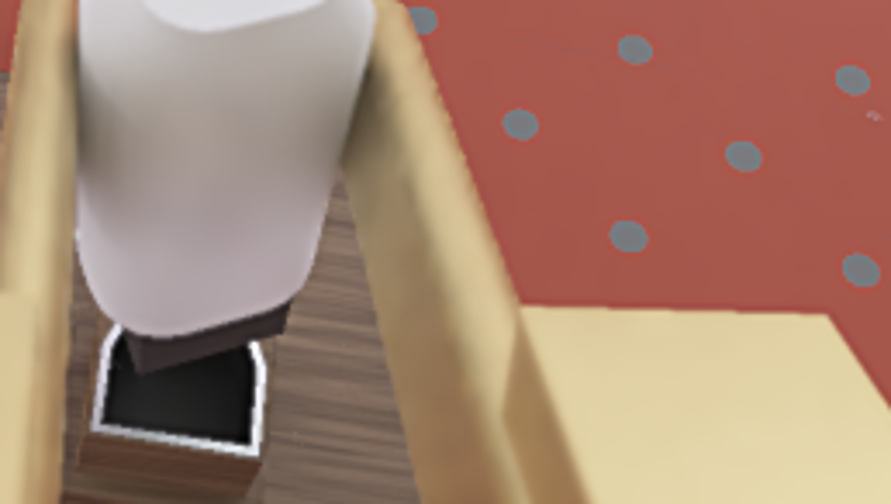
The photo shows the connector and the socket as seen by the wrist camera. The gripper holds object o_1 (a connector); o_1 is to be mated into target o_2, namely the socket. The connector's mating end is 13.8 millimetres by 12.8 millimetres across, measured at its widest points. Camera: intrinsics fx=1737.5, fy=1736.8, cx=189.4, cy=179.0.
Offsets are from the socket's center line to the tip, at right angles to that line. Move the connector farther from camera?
No

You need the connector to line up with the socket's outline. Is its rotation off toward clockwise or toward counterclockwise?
It's off toward counterclockwise.

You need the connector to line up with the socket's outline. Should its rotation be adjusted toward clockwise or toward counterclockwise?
It should be adjusted toward clockwise.

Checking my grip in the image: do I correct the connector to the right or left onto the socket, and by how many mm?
Right, 2 mm

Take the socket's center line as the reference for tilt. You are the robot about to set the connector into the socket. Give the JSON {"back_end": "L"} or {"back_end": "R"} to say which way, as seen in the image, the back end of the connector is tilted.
{"back_end": "L"}

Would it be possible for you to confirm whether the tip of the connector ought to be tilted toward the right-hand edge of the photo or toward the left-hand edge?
It ought to be tilted toward the left-hand edge.

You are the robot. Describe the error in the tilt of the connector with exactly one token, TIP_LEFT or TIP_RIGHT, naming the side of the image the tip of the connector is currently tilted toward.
TIP_RIGHT
